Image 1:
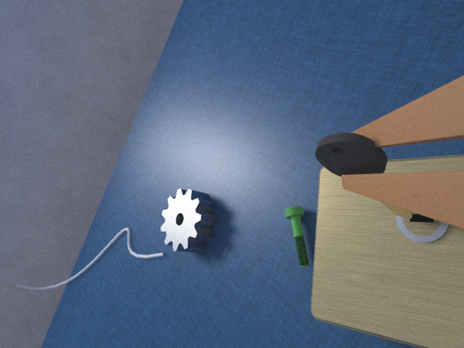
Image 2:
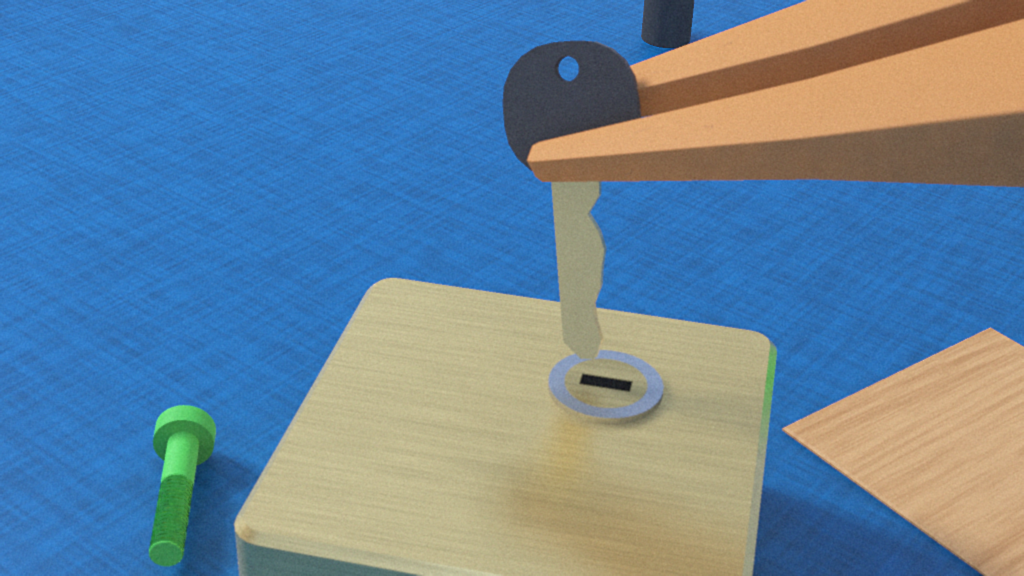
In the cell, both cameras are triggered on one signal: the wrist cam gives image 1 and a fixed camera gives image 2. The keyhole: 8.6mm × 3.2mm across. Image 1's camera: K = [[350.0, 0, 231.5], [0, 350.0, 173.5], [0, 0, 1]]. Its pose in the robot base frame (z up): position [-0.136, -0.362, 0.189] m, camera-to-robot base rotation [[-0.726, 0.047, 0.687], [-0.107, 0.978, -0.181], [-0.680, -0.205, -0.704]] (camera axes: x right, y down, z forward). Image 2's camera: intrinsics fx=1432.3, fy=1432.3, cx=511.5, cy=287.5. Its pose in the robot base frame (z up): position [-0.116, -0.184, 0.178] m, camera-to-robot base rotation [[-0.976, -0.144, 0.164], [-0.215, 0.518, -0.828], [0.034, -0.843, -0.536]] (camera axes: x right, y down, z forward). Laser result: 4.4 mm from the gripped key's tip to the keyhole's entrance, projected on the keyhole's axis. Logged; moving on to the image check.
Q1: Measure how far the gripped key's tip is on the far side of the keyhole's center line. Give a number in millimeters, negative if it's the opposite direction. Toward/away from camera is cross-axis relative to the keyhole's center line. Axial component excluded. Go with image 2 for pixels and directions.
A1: 0.7
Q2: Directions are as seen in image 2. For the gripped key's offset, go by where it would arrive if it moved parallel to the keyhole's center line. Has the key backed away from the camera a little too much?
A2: Yes
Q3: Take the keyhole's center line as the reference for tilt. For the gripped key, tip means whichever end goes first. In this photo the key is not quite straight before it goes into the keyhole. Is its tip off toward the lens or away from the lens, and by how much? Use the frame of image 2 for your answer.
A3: Toward the lens, 23°
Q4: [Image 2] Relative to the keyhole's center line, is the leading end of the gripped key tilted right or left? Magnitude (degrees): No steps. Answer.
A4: 9° right
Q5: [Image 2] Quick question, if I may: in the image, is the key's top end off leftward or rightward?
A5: It is off 9° leftward.
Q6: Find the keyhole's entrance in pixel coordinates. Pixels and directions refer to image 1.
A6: (421, 218)
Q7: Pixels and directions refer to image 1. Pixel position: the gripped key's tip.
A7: (409, 215)
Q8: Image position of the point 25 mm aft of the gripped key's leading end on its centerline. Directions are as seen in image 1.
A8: (375, 182)
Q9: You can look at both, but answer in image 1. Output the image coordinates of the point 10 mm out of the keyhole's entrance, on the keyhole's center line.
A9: (413, 215)
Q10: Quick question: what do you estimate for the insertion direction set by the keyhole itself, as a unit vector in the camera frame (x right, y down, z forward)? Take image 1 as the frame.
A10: [0.68, 0.20, 0.70]
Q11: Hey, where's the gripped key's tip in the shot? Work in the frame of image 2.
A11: (589, 357)
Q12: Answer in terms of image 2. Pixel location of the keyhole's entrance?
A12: (605, 382)
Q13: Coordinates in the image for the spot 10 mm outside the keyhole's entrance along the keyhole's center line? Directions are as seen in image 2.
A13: (610, 333)
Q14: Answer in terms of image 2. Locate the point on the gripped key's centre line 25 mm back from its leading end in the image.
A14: (578, 208)
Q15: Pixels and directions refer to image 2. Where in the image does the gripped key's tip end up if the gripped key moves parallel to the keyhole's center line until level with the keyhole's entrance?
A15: (587, 378)
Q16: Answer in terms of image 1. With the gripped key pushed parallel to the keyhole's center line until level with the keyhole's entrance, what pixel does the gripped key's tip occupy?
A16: (412, 216)
